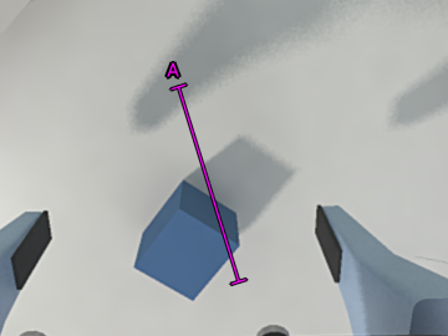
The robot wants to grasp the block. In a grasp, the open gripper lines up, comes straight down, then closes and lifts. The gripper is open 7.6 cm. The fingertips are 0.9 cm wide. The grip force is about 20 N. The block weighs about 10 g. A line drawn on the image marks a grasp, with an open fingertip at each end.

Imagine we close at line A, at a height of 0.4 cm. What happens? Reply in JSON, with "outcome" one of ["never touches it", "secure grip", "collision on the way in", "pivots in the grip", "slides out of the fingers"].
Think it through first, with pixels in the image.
Open fingertips: (178, 87) and (238, 281)
Way in: clear.
The fingers overlap it by 1.5 cm from their tips.
They meet a corner or a slope.
That's too steep for friction to hold.
Answer: {"outcome": "slides out of the fingers"}
